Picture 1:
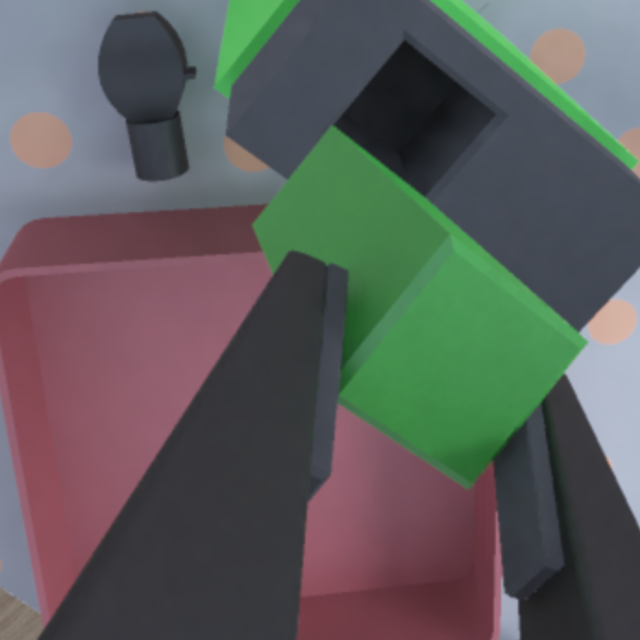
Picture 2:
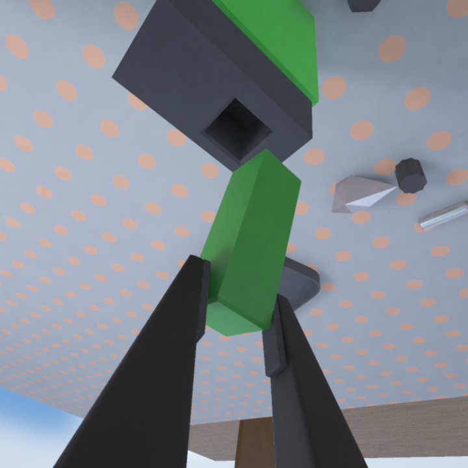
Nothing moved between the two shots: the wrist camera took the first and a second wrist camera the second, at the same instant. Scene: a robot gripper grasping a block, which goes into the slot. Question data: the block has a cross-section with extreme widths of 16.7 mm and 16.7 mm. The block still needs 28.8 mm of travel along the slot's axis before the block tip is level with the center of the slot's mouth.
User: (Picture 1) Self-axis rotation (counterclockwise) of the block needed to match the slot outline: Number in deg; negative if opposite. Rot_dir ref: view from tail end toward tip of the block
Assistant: 1
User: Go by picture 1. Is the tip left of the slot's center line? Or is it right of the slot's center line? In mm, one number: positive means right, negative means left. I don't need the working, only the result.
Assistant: -14.0
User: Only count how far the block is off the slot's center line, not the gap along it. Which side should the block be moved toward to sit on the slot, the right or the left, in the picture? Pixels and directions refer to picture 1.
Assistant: right
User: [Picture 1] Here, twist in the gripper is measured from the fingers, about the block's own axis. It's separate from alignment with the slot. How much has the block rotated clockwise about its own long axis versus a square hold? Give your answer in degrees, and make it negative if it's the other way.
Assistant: 12
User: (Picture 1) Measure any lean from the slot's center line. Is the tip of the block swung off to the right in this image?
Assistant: No.
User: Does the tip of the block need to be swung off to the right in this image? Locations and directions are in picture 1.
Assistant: Yes.
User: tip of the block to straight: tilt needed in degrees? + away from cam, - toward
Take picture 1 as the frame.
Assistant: -4°
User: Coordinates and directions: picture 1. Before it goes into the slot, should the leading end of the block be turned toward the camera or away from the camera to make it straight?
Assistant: toward
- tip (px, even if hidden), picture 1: (339, 210)
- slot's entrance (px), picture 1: (412, 126)
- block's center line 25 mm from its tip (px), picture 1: (383, 266)
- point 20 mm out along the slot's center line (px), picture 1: (432, 167)
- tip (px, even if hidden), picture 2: (267, 174)
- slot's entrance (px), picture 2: (237, 133)
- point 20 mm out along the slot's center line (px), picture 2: (230, 162)
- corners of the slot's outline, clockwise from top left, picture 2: (234, 99), (272, 133), (239, 162), (203, 132)
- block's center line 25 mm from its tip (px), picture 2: (249, 232)
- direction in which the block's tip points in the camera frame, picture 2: [0.26, -0.78, 0.57]
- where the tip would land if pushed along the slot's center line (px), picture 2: (272, 130)
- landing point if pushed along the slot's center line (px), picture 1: (326, 144)
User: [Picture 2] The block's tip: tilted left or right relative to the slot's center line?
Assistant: right
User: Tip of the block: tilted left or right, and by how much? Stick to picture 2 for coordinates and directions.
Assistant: Right by 6°
